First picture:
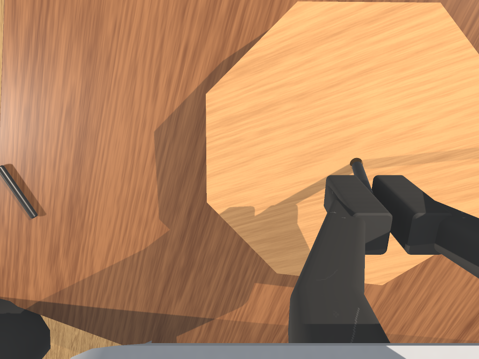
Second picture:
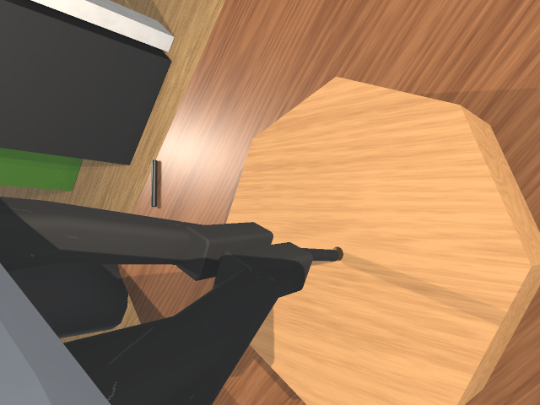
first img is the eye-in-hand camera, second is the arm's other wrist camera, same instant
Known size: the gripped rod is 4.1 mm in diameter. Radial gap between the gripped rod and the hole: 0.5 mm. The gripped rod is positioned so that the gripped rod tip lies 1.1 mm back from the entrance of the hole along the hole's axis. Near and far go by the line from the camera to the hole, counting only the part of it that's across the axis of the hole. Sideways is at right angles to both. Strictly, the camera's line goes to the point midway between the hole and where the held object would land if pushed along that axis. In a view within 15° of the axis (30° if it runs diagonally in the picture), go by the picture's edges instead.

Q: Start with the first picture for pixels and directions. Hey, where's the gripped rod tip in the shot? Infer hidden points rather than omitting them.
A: (357,166)
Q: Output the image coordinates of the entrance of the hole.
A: (356,163)
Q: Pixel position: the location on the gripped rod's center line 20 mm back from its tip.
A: (362,182)
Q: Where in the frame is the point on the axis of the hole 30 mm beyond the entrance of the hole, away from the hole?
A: (371,192)
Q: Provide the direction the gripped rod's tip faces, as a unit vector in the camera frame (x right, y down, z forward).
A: [0.22, -0.32, 0.92]
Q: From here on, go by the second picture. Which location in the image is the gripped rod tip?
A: (335,255)
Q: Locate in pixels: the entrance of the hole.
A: (337,253)
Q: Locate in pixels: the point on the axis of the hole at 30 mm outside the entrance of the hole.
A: (279,256)
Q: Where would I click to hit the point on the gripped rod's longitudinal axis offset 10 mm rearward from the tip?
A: (316,254)
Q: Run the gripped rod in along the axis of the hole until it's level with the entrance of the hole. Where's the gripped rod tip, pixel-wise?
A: (337,255)
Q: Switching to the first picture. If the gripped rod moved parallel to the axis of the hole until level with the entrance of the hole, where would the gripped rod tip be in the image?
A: (356,165)
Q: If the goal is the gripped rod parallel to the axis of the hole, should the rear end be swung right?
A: Yes
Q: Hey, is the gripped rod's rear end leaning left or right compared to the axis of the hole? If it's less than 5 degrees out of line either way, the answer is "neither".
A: neither
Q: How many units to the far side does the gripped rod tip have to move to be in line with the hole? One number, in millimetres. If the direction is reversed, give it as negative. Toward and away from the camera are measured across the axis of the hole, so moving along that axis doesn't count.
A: -0.6
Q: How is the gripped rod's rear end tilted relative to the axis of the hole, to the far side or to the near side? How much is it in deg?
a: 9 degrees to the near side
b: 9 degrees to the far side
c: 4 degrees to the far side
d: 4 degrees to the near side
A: d
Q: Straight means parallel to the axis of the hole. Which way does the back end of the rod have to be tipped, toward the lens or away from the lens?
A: Away from the lens
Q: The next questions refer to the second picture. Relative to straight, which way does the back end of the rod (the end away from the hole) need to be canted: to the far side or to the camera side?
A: Camera side
